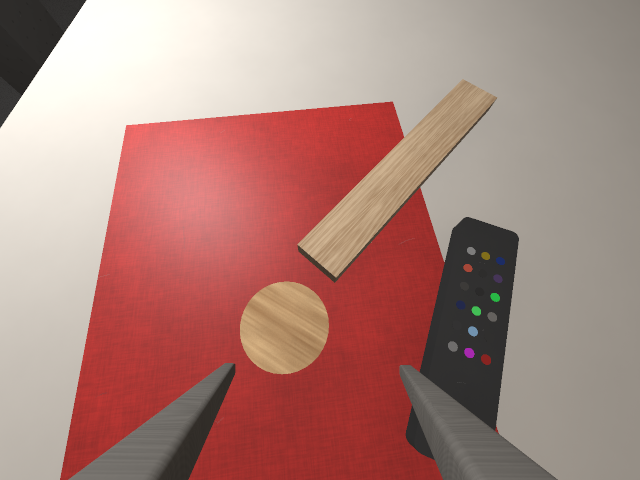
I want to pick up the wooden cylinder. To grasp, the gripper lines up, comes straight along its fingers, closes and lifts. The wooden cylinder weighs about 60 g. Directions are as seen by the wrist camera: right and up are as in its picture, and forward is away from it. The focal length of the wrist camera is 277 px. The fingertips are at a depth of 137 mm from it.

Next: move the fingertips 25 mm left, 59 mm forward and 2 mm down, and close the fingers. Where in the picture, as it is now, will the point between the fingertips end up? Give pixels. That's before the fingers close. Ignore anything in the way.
[282, 332]

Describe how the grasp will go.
It's held firmly, and lifts cleanly.

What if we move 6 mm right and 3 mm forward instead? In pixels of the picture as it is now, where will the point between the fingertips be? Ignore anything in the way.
[328, 365]

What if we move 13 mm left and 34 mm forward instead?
[297, 343]
